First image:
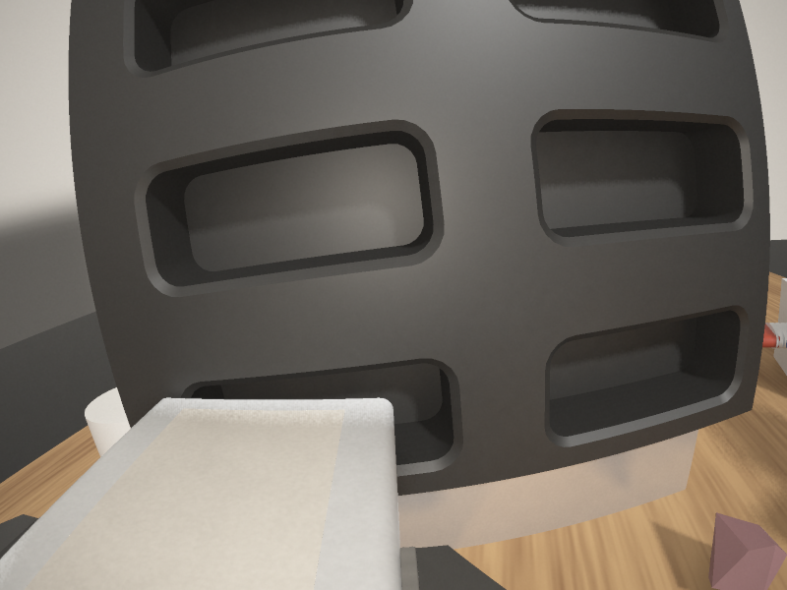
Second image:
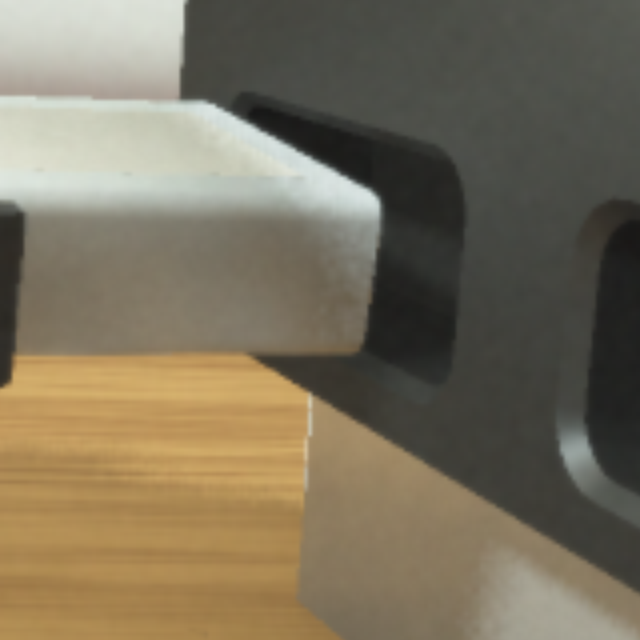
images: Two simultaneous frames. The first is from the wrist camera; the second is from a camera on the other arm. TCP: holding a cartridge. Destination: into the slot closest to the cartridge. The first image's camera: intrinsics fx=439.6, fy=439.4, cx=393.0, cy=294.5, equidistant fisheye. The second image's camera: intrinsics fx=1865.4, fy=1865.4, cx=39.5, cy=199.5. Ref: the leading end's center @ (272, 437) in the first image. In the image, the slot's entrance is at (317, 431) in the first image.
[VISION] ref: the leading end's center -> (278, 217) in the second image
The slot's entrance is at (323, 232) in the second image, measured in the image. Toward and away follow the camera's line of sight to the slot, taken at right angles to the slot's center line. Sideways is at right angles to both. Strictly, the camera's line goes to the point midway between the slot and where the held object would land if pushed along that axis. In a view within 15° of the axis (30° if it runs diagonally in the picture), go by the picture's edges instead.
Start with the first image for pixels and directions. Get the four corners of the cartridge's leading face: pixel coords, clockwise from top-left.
(160, 398), (389, 399), (393, 469), (177, 464)

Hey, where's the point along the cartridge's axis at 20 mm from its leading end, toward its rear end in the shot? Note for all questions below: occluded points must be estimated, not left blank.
(244, 499)

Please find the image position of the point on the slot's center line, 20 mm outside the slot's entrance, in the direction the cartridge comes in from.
(301, 495)

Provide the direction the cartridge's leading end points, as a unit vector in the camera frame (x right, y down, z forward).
[-0.02, -0.19, 0.98]

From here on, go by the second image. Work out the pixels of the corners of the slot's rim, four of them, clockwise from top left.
(230, 100), (460, 170), (440, 399), (218, 280)

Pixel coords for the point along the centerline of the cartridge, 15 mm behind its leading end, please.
(150, 215)

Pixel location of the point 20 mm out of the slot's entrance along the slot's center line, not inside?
(145, 234)

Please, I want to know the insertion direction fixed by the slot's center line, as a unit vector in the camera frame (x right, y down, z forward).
[0.95, 0.00, 0.31]

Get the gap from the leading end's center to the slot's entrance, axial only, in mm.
1.1

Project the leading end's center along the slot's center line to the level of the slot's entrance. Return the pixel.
(287, 217)

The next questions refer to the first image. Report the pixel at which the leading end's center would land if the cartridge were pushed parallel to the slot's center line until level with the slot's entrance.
(273, 434)

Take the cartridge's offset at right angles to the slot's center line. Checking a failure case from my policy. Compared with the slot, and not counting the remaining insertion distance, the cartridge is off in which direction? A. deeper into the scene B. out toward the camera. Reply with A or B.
A

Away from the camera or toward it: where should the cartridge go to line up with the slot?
Toward it

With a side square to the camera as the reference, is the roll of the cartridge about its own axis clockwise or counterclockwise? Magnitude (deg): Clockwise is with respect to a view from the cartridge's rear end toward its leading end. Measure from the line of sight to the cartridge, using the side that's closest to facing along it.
29° counterclockwise

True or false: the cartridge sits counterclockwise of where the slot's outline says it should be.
False.

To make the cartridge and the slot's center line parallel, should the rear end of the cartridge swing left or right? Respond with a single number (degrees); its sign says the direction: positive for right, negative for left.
1

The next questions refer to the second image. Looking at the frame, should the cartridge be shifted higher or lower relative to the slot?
Lower

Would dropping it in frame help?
Yes

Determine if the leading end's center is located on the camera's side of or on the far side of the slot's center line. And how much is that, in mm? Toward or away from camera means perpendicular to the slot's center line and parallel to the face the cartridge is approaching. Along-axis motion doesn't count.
8.6 mm to the far side

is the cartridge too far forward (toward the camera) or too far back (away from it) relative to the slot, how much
too far back, 8.6 mm

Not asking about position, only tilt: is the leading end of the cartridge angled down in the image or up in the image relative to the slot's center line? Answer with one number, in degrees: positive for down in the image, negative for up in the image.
1
